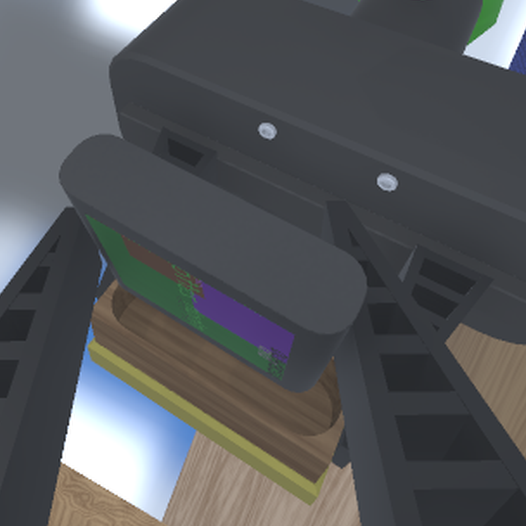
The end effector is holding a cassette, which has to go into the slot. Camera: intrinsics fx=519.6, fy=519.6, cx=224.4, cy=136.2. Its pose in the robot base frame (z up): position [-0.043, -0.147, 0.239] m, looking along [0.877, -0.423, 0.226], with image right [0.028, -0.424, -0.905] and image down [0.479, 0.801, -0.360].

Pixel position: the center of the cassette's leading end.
(215, 310)
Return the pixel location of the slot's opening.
(223, 339)
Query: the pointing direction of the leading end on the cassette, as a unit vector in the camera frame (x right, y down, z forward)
[0.03, 0.57, 0.82]
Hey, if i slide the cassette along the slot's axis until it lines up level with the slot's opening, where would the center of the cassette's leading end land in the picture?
(214, 323)
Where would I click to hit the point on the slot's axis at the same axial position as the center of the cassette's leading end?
(225, 327)
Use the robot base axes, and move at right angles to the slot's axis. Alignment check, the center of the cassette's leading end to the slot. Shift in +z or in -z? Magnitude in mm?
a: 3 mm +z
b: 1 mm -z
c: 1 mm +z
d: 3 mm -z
d
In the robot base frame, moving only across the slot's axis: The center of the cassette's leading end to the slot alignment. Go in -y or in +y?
+y
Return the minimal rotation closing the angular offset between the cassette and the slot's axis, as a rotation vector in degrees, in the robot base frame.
[1, 0, 12]
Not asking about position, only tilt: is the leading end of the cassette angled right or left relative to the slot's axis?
Right
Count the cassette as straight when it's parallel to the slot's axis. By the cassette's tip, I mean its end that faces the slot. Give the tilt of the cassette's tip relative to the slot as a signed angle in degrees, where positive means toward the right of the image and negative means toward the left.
+4°
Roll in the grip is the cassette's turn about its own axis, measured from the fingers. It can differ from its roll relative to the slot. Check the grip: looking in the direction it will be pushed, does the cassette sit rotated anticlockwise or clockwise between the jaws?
It sits rotated clockwise between the jaws.
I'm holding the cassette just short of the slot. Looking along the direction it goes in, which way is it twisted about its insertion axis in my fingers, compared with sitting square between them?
Clockwise
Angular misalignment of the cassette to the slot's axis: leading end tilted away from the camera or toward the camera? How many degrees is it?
Away, 11°
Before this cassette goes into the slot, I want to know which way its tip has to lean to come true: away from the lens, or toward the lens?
Toward the lens
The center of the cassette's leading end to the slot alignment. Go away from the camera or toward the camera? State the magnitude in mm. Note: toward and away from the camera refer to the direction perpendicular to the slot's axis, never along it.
Toward, 3 mm
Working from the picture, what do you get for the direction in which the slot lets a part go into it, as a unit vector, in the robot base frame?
[0.95, 0.30, -0.04]
